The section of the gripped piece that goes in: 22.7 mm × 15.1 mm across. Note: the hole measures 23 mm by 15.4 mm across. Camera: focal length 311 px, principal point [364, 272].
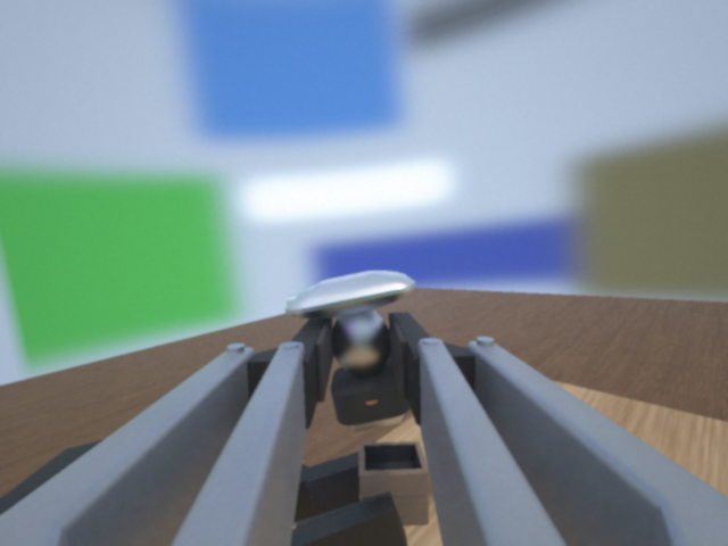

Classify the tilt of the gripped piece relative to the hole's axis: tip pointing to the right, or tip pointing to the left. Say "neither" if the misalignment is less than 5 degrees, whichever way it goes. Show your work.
Tip at [377, 418]
50 mm back along its center line: [353, 307]
If it were straight, that would be at [375, 304]
The difference has a component of 21.4 px to the left
At about 2.41 px/mm, that's 21.4 / 2.41 = 8.9 mm
Its back end leans asin(8.9 / 50) = 10° that way, so its tip points to the right
Final answer: right
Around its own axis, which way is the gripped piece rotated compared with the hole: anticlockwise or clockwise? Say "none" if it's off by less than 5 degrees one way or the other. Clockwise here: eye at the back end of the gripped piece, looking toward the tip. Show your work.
Across its tip, its midline runs from [356, 423] to [398, 414]
Matched to the hole, that would run from [356, 423] to [398, 414]
So it's rolled about 0°
Final answer: none
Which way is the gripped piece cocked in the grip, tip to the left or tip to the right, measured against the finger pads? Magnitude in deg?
10 degrees right
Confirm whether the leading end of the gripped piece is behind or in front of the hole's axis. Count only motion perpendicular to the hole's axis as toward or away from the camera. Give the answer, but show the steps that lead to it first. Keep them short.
Tip at [377, 418], hole at [391, 456]
Gap along the axis ≈ 14.7 mm
Pushed straight in, it lands at [378, 450]
Its miss has a component of 5.3 px away from the viewer
Scale that way ≈ 1.58 px/mm
Offset = 5.3 / 1.58 = 3.4 mm
Final answer: behind
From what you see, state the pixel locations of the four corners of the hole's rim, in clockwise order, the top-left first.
[364, 445], [415, 443], [422, 468], [364, 470]
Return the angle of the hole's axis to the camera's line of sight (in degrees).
54
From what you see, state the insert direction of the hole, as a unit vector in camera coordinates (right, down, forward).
[0.02, 0.99, 0.10]
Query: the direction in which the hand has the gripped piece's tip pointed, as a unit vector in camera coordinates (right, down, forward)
[0.20, 0.97, 0.10]
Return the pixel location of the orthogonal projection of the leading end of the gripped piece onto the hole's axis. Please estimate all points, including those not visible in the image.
[391, 423]
